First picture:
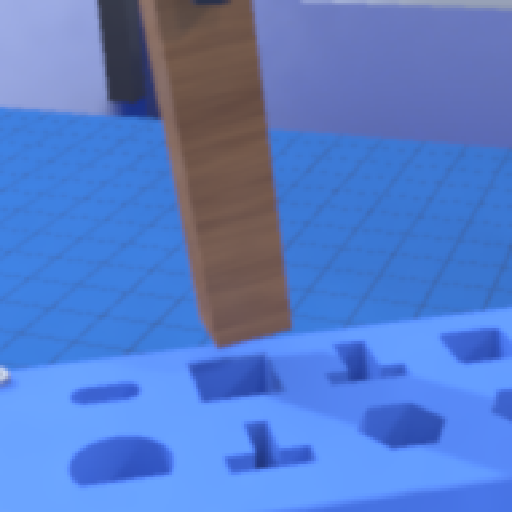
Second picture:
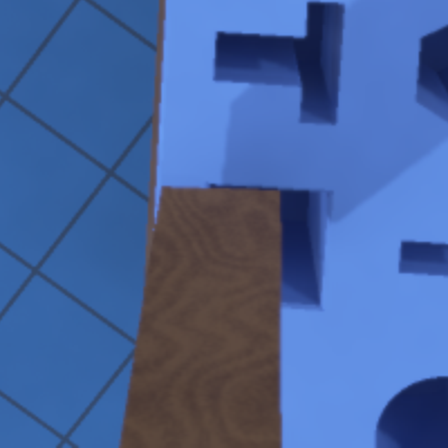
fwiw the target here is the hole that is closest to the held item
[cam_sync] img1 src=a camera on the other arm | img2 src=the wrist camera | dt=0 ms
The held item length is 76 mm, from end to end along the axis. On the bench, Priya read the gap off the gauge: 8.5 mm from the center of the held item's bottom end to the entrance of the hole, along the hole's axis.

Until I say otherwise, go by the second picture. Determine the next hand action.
Swing the held item's tail end 3° right and 7° towards the camera, pivoting on its tip. Roll it 3° clockwise, as seen from its tail end. Move the held item 6.7 mm right and 4.8 mm away from the camera. Then slide it straight in.
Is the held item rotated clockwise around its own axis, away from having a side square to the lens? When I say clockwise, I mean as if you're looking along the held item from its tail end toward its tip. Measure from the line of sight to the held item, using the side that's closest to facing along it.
no
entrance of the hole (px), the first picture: [235, 376]
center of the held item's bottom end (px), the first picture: [245, 325]
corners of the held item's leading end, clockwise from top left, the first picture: [202, 320], [269, 303], [290, 330], [219, 349]
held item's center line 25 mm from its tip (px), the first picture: [227, 212]
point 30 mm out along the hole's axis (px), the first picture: [230, 243]
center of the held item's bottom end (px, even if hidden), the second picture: [220, 240]
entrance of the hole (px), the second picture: [265, 246]
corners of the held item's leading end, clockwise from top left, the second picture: [164, 187], [277, 191], [275, 291], [165, 286]
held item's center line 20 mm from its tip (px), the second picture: [214, 317]
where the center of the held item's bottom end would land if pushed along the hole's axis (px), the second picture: [220, 217]
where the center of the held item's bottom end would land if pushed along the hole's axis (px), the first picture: [246, 360]
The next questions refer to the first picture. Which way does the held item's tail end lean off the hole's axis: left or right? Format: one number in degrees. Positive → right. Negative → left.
-7
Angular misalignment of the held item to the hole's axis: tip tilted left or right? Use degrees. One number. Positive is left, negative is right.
-7
